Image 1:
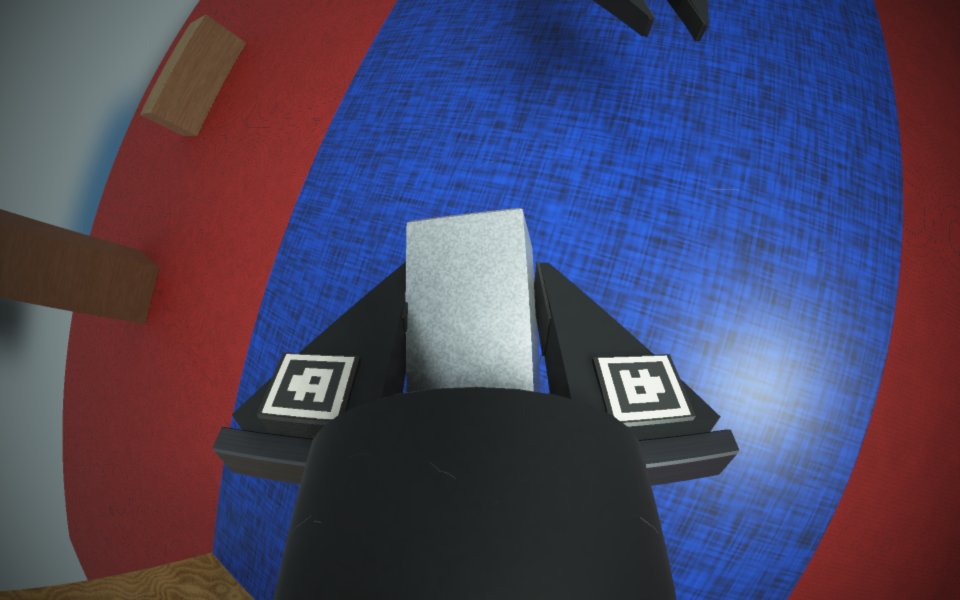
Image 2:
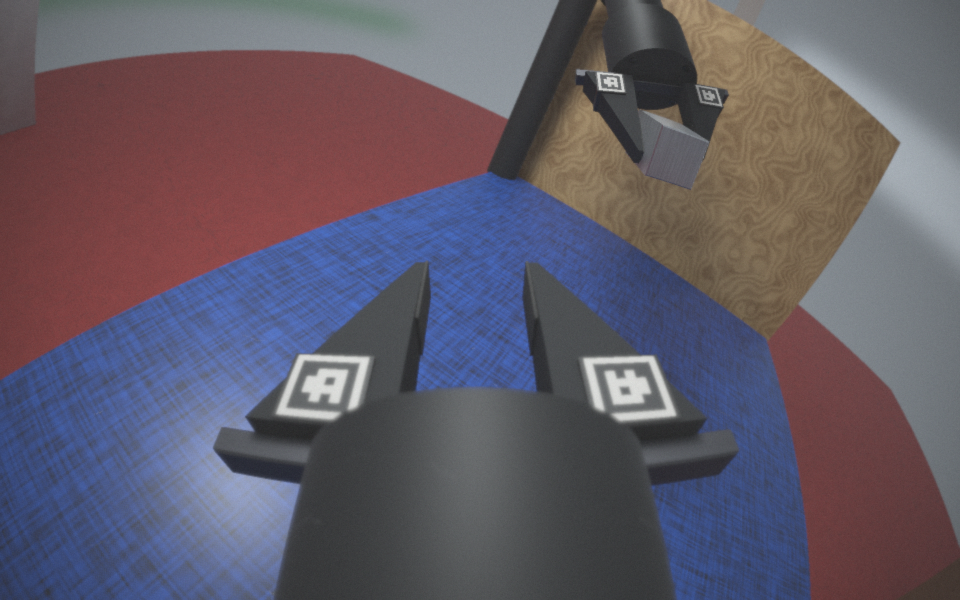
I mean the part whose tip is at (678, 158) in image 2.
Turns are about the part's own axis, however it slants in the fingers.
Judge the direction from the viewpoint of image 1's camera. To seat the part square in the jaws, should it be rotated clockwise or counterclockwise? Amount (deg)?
12° clockwise
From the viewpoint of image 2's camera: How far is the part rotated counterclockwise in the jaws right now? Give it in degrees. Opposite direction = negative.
-12
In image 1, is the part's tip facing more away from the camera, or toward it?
Away
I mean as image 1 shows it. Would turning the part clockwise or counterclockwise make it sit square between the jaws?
Clockwise
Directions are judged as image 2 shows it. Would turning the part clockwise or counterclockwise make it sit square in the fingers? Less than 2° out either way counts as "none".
Counterclockwise
